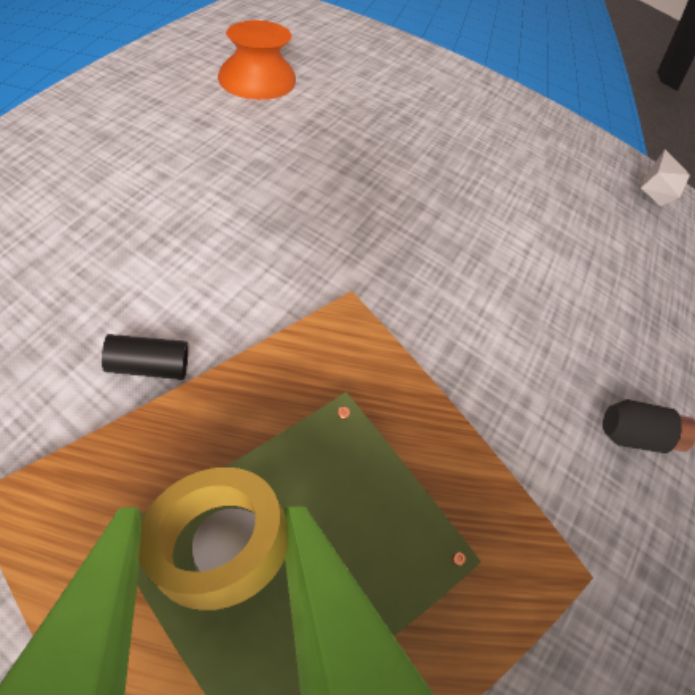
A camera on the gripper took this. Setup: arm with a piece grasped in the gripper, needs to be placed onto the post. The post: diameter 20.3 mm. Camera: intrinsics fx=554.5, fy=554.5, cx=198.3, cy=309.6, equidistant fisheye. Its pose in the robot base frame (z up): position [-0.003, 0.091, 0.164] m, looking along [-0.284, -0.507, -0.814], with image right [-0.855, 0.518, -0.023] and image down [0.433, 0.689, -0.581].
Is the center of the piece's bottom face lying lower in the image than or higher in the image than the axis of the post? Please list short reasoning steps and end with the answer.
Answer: Lower end at [218, 545], post at [233, 547]
Gap along the axis ≈ 16.9 mm
Pushed straight on, it lands at [217, 558]
Its miss has a component of 11.0 px down in the image
Scale that way ≈ 3.9 px/mm
Offset = 11.0 / 3.9 = 2.8 mm
So: lower
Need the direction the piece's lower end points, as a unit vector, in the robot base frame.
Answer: [-0.11, 0.47, -0.88]
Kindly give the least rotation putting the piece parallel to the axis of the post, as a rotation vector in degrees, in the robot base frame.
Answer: [-28, -7, 0]
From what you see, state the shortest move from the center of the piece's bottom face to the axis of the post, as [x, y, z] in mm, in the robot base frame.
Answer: [-4.8, -0.4, 0.0]
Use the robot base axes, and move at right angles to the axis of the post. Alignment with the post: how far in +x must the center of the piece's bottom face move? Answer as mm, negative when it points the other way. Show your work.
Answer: Move right ≈ 3.9 mm, along [-0.86, 0.52, 0.00]
Move down in the image ≈ -2.8 mm, along [0.52, 0.86, 0.00]
x: 3.9 × -0.86 + -2.8 × 0.52 = -4.8 mm
So: -4.8
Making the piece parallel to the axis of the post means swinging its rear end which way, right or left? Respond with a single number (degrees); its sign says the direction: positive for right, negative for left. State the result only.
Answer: 20
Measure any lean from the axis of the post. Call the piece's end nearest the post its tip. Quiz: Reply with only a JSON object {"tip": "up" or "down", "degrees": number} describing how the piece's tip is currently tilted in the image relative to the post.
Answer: {"tip": "down", "degrees": 20}
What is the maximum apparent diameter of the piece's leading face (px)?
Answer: 145 px
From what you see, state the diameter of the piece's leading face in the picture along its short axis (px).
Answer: 113 px
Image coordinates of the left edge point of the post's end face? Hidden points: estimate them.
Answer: [192, 547]
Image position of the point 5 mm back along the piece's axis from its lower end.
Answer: [210, 533]
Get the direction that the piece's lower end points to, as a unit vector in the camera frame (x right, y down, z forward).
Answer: [0.36, 0.78, 0.51]
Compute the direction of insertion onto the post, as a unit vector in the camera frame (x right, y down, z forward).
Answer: [0.02, 0.58, 0.81]
